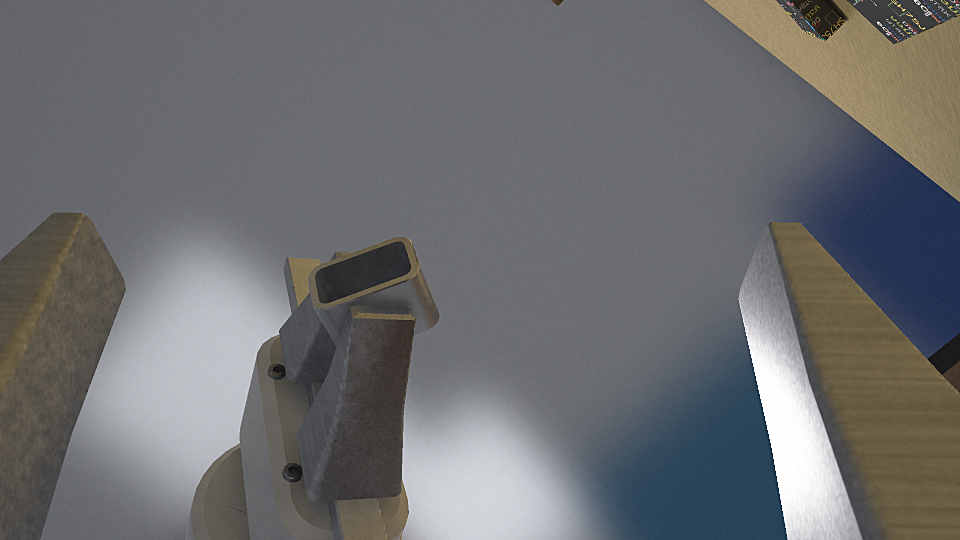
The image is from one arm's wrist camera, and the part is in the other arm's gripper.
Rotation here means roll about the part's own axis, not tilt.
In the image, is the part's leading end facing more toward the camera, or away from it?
toward
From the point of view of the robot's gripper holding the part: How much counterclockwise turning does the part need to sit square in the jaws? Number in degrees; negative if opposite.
-2
